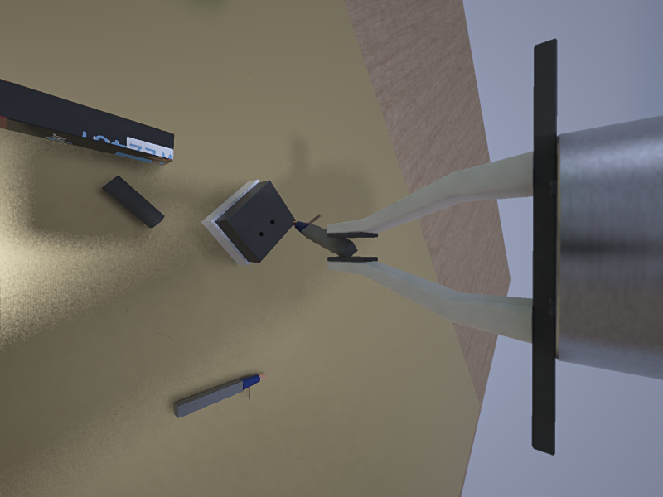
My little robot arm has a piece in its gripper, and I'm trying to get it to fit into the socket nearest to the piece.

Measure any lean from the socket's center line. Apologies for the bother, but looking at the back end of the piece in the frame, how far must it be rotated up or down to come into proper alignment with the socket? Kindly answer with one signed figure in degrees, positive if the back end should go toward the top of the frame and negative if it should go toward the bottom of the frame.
+13°
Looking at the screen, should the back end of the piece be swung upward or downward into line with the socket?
upward
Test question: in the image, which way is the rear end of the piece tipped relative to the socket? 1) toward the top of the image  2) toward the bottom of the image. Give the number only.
2
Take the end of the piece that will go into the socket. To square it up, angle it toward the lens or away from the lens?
Toward the lens
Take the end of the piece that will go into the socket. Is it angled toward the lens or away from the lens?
Away from the lens
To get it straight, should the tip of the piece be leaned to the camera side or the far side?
Lean it 19° to the camera side.
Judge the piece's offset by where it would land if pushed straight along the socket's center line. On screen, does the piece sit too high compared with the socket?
No
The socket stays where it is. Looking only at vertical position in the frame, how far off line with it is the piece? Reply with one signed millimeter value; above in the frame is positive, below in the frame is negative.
-2.1 mm
